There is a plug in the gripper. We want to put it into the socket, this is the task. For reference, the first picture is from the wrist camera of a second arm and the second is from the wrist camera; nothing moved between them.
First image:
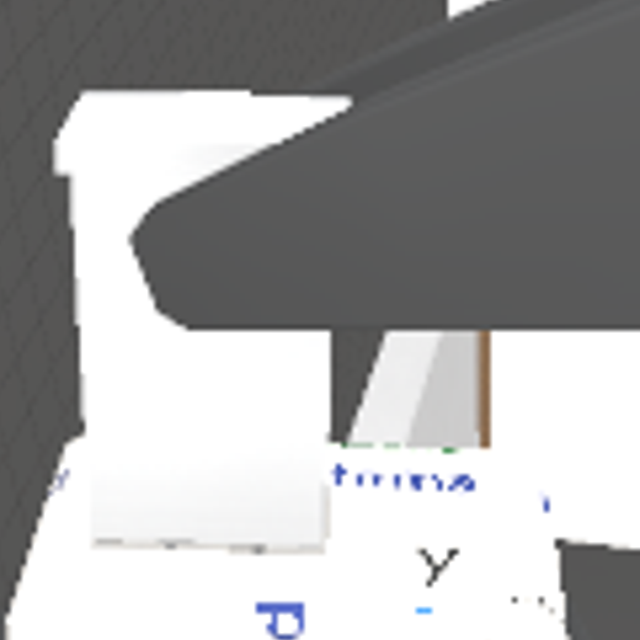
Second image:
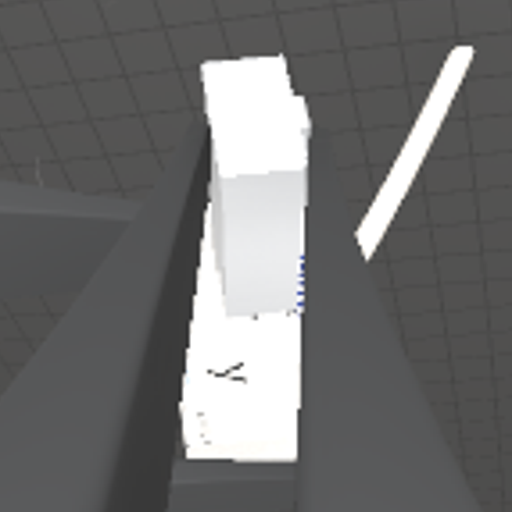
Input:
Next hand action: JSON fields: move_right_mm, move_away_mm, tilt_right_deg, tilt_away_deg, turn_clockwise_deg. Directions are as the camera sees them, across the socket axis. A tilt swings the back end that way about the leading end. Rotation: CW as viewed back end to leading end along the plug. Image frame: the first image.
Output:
{"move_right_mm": 0.1, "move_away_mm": -0.2, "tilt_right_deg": 0, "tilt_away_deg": 0, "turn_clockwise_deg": 0}
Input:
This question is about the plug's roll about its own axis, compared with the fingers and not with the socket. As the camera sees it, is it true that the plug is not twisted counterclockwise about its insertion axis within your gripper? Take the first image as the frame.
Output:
No
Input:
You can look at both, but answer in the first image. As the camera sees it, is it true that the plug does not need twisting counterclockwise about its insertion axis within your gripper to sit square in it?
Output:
Yes
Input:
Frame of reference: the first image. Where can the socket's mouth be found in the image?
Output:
(214, 515)
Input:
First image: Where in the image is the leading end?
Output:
(212, 512)
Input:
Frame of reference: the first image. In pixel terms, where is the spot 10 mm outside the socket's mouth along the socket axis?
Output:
(211, 382)
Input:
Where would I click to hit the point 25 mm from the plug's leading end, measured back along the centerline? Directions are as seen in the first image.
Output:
(207, 157)
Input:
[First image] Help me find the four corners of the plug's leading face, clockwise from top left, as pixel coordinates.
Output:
(111, 476), (328, 484), (322, 551), (91, 542)
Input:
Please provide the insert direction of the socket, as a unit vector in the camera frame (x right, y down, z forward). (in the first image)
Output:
[-0.02, 0.80, 0.60]
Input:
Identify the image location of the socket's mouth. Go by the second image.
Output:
(251, 267)
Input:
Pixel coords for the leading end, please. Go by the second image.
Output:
(252, 265)
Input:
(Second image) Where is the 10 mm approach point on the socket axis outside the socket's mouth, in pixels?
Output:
(251, 217)
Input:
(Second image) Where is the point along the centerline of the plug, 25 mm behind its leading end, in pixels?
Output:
(253, 129)
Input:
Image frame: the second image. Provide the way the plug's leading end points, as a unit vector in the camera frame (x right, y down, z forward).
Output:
[-0.01, 0.66, 0.75]
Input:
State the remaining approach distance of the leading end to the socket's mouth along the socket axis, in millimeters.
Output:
0.2 mm
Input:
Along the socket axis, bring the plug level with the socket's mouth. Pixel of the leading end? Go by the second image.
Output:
(252, 266)
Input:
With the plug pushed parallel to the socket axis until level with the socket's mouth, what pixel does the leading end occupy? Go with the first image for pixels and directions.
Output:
(212, 514)
